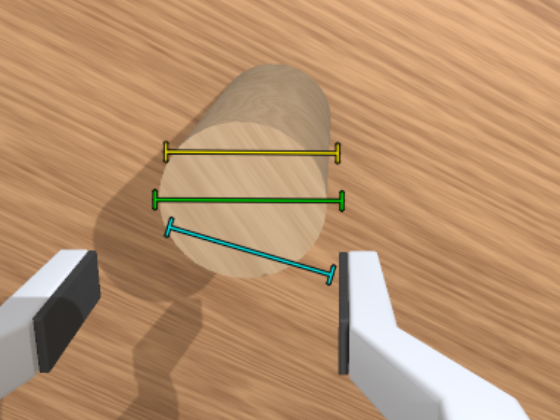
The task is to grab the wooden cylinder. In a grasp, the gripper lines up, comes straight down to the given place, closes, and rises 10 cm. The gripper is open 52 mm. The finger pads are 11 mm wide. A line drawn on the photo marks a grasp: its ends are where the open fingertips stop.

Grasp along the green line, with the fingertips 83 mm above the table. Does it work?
Yes.
